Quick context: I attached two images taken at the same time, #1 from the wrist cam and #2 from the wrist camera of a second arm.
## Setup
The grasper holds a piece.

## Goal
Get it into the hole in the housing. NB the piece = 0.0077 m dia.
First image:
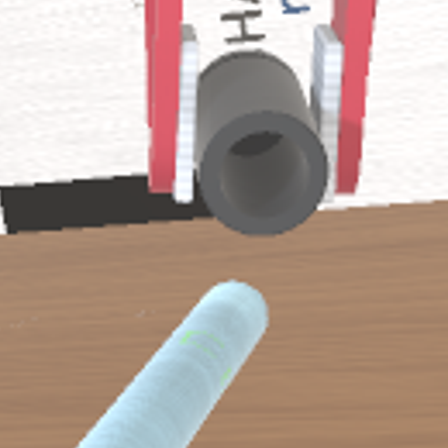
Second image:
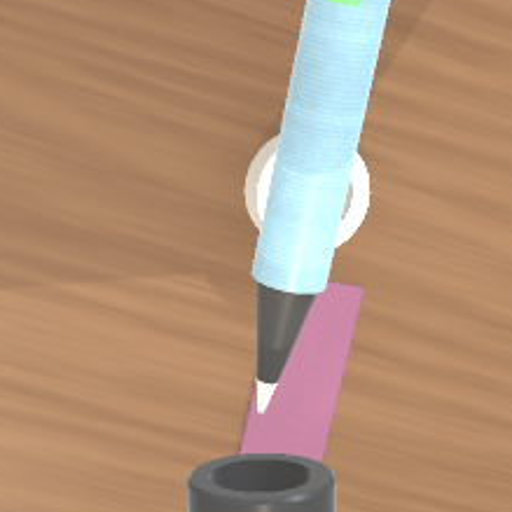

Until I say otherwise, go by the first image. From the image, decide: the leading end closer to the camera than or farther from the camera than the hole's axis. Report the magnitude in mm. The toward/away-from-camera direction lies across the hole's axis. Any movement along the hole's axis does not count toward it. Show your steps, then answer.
The first image: leading end at x=251, y=291, hole at x=264, y=175
The second image: leading end at x=260, y=411, hole at x=261, y=475
Let g be the gap along the axis, d the offset away from the first image's camera, and s the offset to the right in the first image
s ≈ -4.6 mm
In the first image it looks 12.6 mm out along the axis: 0.26 g + 0.97 d + 0.03 s = 12.6
In the second image it looks 6.8 mm out along the axis: 0.95 g + 0.31 d - 0.11 s = 6.8
Solving: g = 2.6 mm, d = 12.4 mm
Final answer: 12.4 mm farther

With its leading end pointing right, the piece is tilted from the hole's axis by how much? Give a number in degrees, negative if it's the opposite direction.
10

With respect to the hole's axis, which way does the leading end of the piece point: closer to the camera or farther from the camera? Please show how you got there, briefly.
Leading end at x=251, y=291
50 mm back along its center line: x=181, y=383
If it were straight, that would be at x=283, y=440
The difference has a component of 74.5 px closer to the camera
At about 9.54 px/mm, that's 74.5 / 9.54 = 7.8 mm
Its tail end leans asin(7.8 / 50) = 9° that way, so its leading end points farther from the camera
Final answer: Farther

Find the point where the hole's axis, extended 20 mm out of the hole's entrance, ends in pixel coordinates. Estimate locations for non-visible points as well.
x=276, y=221

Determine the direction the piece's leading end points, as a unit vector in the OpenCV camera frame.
[0.28, -0.28, 0.92]

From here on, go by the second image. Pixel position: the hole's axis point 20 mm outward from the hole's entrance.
x=257, y=276

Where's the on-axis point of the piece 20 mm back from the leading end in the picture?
x=299, y=230

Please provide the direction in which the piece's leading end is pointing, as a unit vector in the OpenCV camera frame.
[-0.17, 0.87, 0.46]

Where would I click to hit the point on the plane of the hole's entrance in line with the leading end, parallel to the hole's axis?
x=260, y=434

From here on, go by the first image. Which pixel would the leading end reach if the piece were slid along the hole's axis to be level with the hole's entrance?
x=249, y=285
